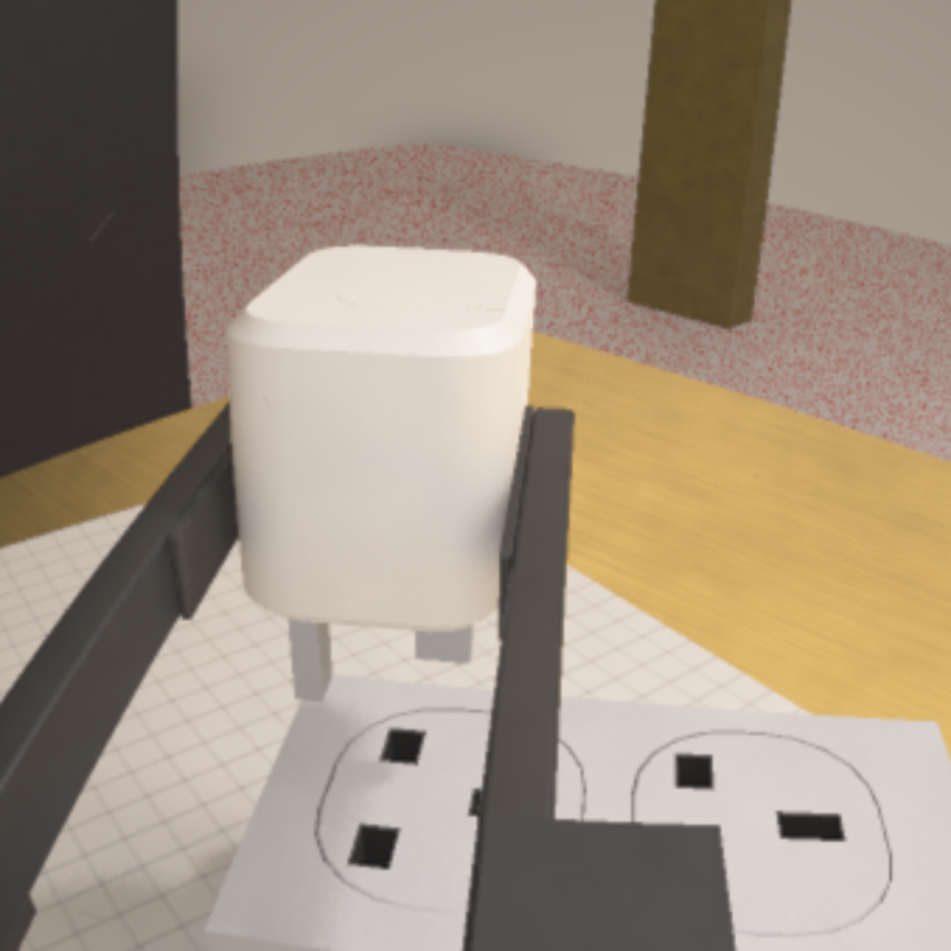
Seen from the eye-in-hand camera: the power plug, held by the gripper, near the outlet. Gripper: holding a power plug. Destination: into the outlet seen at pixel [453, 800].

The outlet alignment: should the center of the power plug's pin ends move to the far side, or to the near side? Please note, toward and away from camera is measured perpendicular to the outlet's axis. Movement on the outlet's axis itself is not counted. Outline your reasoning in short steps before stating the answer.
Tip at [393, 651], outlet at [453, 800]
Gap along the axis ≈ 16.9 mm
Pushed straight in, it lands at [398, 740]
Its miss has a component of 61.2 px to the far side
Scale that way ≈ 4.38 px/mm
Offset = 61.2 / 4.38 = 14.0 mm
Answer: near side

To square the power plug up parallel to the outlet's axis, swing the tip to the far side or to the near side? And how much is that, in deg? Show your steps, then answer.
Tip at [393, 651]
50 mm back along its center line: [394, 316]
If it were straight, that would be at [388, 318]
The difference has a component of 1.8 px to the far side
At about 2.29 px/mm, that's 1.8 / 2.29 = 0.8 mm
Its tail end leans asin(0.8 / 50) = 1° that way, so its tip points to the near side
Answer: far side, 1°

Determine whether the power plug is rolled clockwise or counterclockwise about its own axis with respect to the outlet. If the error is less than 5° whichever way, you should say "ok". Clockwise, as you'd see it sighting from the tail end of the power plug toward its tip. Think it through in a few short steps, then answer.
Across its tip, its midline runs from [317, 645] to [471, 658]
Matched to the outlet, that would run from [318, 643] to [471, 659]
So it's rolled about 2° counterclockwise
Answer: ok
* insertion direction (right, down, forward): [-0.08, 0.87, 0.48]
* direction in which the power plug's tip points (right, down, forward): [-0.10, 0.88, 0.47]
